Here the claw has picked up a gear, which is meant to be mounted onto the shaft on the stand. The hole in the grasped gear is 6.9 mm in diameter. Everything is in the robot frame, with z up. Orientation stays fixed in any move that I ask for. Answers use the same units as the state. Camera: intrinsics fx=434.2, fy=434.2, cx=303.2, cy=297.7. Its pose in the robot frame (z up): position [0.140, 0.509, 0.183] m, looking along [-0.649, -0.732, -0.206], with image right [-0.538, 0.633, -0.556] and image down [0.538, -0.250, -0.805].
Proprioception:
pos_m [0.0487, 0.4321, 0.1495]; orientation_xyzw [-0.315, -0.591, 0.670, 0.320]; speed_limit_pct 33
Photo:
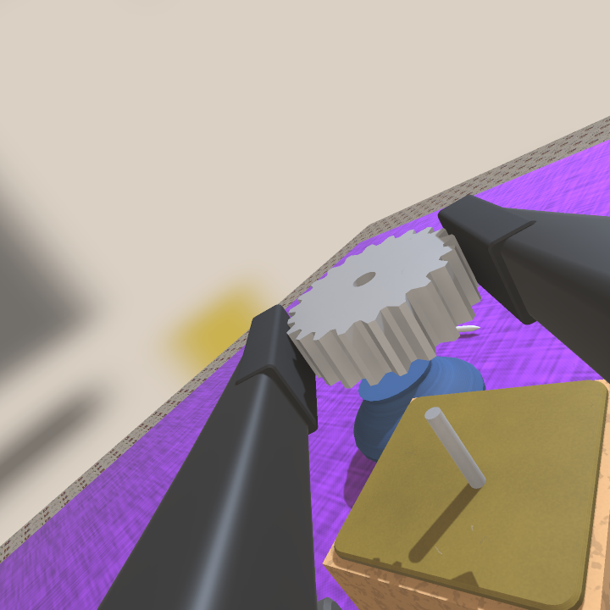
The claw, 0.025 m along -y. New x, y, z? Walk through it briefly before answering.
Now at [0.0487, 0.4321, 0.1495]
Move by [0.0000, -0.0250, 0.0000]
x: 0.0487 + 0.0000 = 0.0487
y: 0.4321 - 0.0250 = 0.4071
z: 0.1495 + 0.0000 = 0.1495
Answer: [0.0487, 0.4071, 0.1495]
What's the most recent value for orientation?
[-0.315, -0.591, 0.670, 0.320]
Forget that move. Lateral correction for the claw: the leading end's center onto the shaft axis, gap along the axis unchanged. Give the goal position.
[0.0508, 0.4287, 0.1495]
